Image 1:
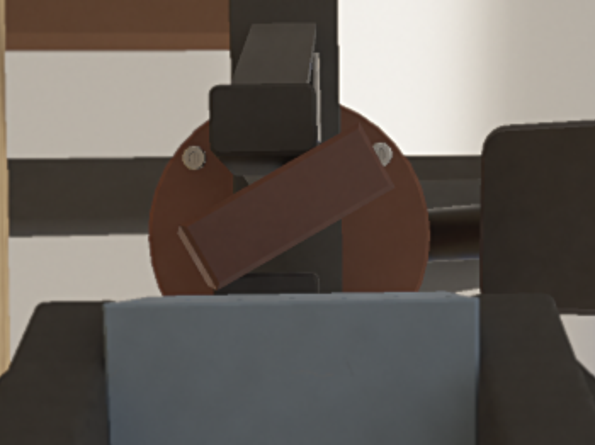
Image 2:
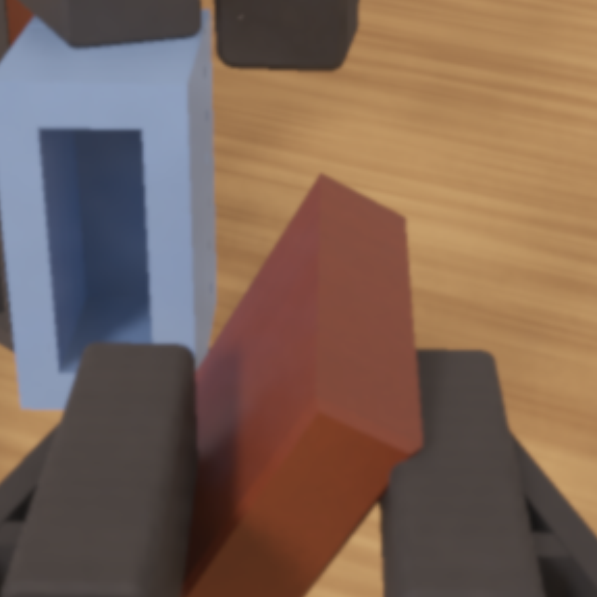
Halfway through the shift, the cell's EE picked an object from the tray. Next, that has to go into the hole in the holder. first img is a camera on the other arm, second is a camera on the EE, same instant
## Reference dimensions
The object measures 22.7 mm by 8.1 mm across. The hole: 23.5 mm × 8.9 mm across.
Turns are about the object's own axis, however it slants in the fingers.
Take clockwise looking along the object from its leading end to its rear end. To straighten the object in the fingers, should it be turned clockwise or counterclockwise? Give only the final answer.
Clockwise

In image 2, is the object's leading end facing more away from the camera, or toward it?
Away
